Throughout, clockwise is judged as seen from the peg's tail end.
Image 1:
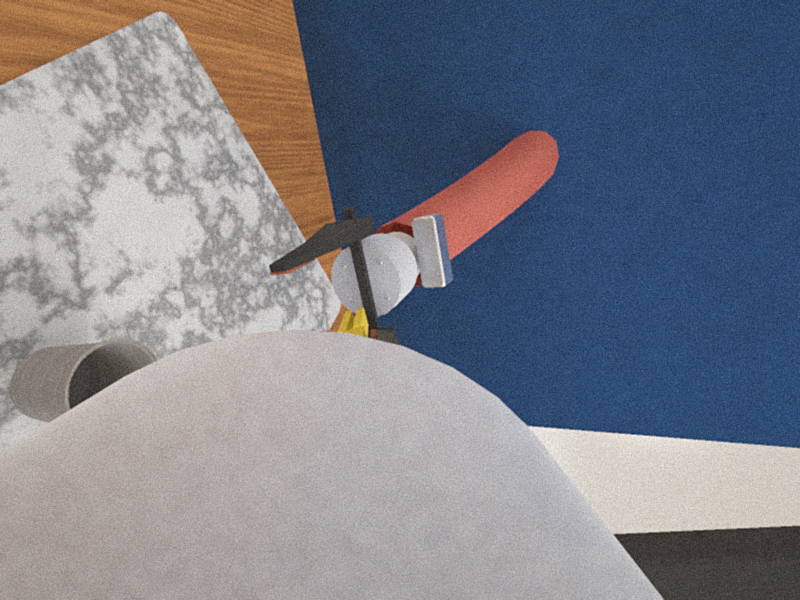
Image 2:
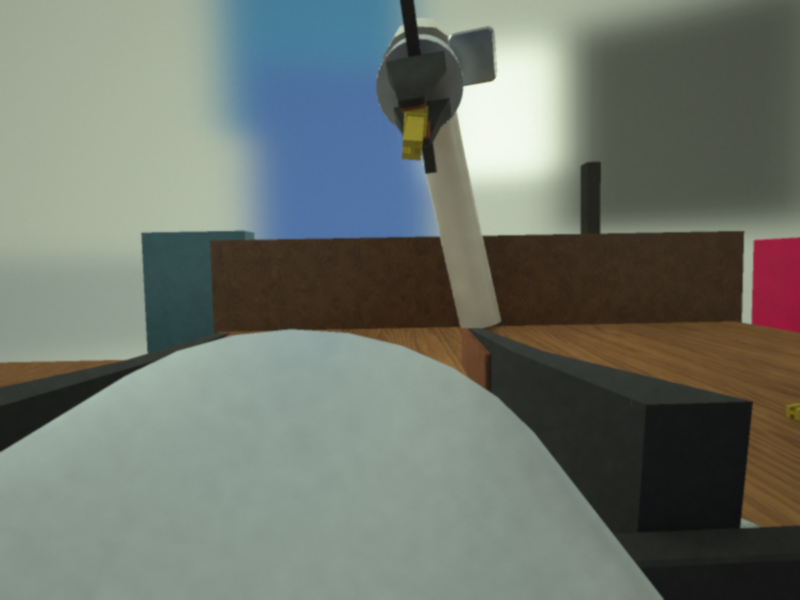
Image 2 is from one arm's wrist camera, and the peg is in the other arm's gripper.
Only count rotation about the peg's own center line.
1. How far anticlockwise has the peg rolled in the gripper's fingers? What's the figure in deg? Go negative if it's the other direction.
14
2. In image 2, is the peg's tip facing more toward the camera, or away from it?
toward
